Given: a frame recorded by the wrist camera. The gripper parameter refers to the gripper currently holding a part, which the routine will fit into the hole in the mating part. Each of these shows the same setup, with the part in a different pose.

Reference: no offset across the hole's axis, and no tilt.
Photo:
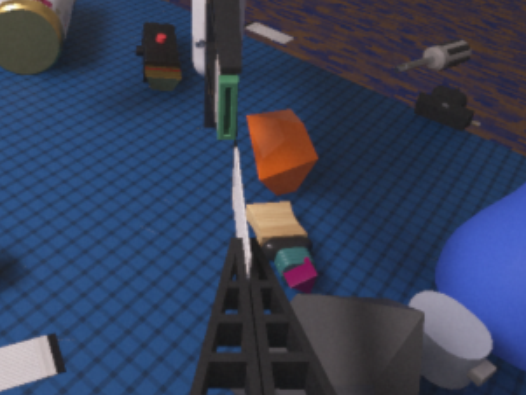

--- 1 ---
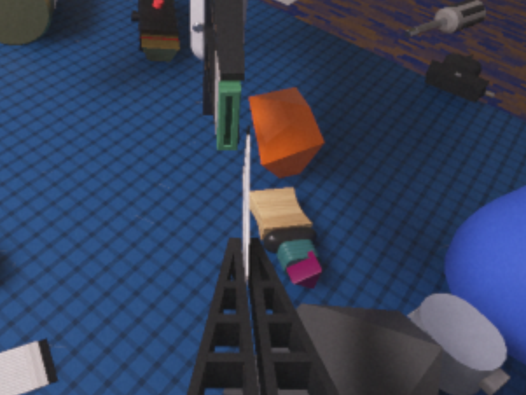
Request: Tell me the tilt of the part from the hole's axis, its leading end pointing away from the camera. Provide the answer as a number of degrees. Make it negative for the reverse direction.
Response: -7.5
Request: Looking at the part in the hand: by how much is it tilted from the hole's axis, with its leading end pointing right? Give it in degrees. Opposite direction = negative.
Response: 5.9
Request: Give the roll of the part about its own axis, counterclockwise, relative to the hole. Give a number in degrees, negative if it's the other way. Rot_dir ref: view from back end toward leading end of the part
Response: -0.2
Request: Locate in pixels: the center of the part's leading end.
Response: (246, 145)

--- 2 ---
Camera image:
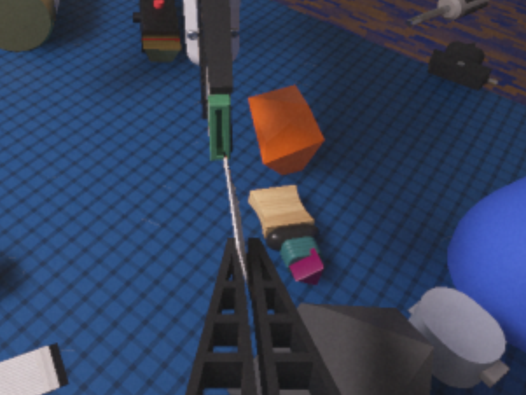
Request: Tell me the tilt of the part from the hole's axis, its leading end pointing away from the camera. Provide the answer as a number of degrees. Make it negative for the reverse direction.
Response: 15.6
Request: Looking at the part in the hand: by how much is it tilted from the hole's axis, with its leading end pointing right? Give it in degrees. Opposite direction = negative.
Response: -1.7
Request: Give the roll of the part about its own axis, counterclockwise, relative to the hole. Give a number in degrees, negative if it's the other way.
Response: 10.9
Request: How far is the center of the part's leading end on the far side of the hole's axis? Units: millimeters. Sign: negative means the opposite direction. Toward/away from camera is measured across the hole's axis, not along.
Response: 7.1
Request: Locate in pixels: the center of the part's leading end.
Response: (230, 177)

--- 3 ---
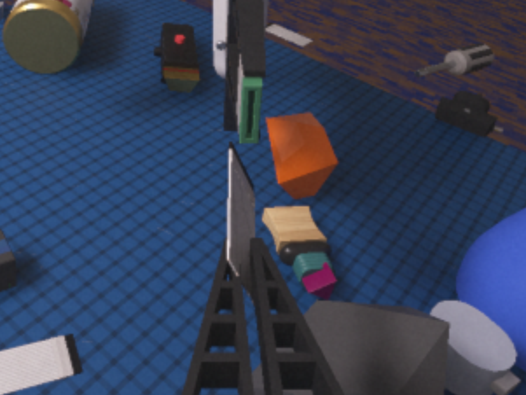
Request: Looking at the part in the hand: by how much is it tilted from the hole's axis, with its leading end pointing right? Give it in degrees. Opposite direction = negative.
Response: 2.8
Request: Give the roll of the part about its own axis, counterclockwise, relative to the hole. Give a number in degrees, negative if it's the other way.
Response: 24.3
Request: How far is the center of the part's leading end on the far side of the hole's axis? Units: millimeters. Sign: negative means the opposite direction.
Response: -0.8
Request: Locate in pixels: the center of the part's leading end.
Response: (242, 164)
